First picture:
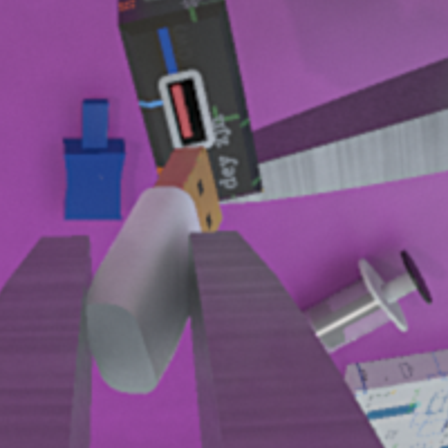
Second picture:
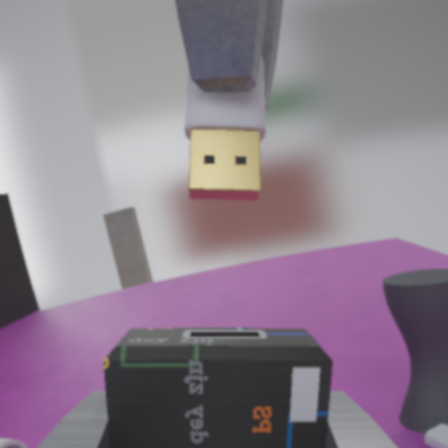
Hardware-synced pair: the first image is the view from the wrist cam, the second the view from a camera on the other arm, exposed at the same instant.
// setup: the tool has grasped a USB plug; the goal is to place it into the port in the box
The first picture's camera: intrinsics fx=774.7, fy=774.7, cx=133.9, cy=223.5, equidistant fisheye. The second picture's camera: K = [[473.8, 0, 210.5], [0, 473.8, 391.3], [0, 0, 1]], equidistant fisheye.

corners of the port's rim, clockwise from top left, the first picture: [165, 82], [193, 76], [208, 141], [181, 147]
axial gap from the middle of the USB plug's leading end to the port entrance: 2.4 cm
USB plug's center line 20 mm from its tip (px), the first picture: [157, 269]
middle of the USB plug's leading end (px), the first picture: [199, 183]
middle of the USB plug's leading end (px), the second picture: [224, 195]
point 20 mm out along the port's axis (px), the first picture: [197, 168]
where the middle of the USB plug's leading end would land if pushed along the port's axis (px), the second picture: [224, 334]
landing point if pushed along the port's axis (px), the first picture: [187, 113]
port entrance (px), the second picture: [224, 334]
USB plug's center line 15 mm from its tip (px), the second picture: [225, 122]
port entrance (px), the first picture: [187, 112]
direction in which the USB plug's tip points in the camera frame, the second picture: [-0.02, 1.00, 0.00]
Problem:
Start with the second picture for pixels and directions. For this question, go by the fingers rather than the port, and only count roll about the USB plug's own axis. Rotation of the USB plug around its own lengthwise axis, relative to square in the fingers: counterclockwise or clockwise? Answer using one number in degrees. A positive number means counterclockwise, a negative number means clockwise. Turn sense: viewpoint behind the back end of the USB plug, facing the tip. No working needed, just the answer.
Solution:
+14
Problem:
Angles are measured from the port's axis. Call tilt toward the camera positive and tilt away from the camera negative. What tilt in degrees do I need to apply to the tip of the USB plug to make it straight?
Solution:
-19°
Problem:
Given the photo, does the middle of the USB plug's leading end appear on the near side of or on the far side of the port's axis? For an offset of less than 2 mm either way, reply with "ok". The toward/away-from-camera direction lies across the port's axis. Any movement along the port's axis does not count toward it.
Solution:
ok
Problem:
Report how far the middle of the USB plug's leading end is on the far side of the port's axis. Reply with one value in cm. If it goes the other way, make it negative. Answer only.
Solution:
0.0
